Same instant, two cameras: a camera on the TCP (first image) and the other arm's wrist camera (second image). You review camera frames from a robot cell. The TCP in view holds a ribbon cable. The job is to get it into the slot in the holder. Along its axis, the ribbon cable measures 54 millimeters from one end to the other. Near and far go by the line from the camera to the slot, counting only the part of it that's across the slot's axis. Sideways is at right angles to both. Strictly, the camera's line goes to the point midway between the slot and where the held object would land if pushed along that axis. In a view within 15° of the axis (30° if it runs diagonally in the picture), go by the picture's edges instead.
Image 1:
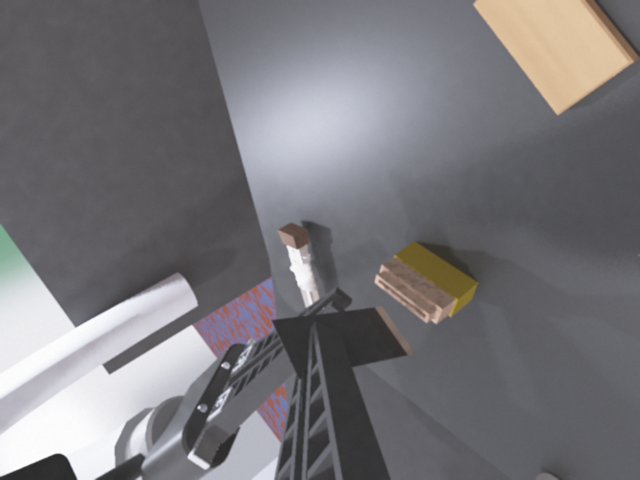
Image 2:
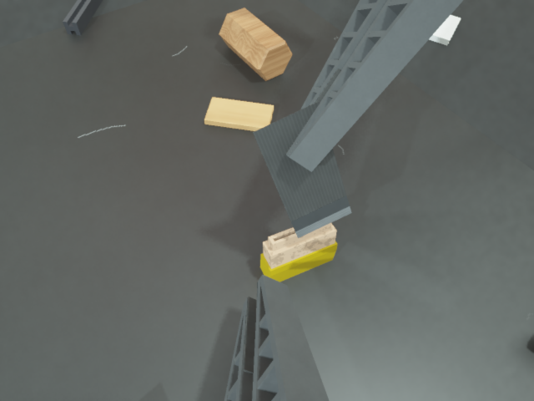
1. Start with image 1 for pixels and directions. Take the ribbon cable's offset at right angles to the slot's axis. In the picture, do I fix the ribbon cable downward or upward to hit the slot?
Fix it upward in the picture.
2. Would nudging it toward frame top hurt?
No
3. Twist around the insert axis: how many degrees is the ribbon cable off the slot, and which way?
6.7°, clockwise
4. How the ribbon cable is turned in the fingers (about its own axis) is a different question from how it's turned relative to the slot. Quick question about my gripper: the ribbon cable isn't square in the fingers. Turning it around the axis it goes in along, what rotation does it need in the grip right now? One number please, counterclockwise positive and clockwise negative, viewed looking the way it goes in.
4.0°
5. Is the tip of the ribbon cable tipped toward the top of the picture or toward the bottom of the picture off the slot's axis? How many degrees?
Down, 17.9 degrees
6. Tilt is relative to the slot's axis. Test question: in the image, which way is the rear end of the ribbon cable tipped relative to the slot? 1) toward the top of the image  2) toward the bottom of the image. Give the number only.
1
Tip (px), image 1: [397, 329]
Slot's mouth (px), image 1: [400, 297]
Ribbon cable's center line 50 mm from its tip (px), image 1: [294, 346]
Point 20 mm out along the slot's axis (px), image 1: [369, 317]
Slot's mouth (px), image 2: [300, 229]
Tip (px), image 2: [324, 225]
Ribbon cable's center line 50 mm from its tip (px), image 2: [289, 127]
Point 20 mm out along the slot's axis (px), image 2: [301, 198]
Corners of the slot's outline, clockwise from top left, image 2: [273, 238], [324, 218], [326, 220], [274, 240]
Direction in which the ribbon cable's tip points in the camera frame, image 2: [0.34, 0.73, 0.59]
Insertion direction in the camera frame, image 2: [0.03, 0.69, 0.72]
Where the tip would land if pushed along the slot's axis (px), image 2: [323, 236]
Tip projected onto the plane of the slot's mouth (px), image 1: [409, 321]
